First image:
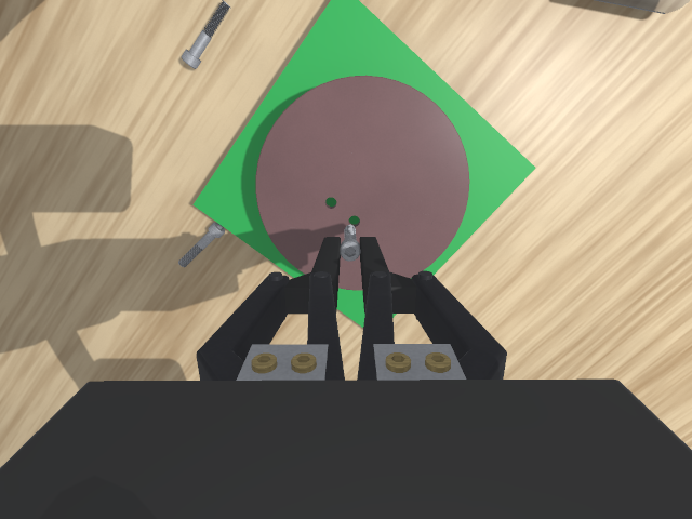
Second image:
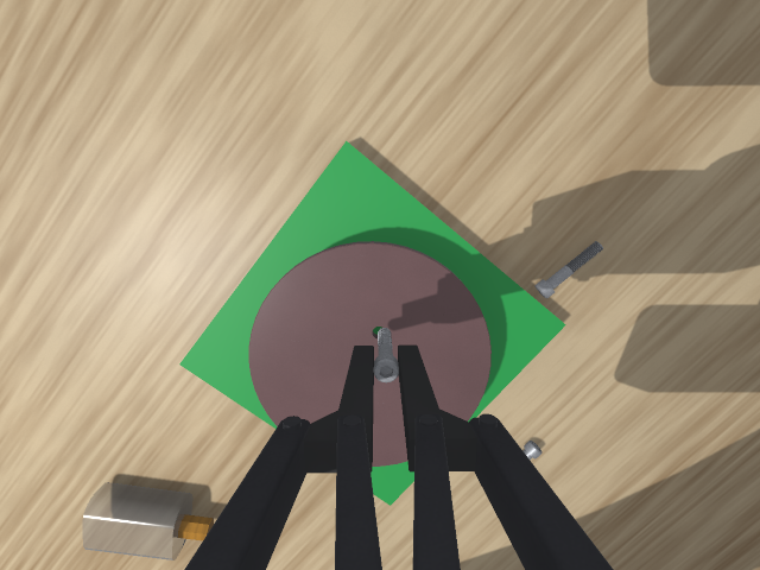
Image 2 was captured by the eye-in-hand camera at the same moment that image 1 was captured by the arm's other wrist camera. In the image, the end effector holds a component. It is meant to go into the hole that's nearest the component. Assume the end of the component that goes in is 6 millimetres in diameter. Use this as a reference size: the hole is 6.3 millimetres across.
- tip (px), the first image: (350, 229)
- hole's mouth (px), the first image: (354, 221)
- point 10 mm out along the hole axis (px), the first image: (354, 225)
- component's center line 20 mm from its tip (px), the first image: (350, 240)
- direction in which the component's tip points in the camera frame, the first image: [0.01, -0.33, 0.94]
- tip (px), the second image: (384, 333)
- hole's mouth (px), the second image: (379, 332)
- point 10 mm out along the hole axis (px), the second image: (379, 341)
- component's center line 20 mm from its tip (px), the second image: (385, 351)
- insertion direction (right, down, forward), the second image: [-0.01, -0.25, 0.97]
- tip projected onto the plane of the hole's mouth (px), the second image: (384, 327)
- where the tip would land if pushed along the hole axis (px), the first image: (350, 226)

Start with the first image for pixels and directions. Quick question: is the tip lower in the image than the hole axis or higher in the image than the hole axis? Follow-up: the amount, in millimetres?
3 mm lower

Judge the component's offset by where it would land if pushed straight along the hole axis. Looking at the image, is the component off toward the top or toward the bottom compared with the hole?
It's off toward the bottom of the image.
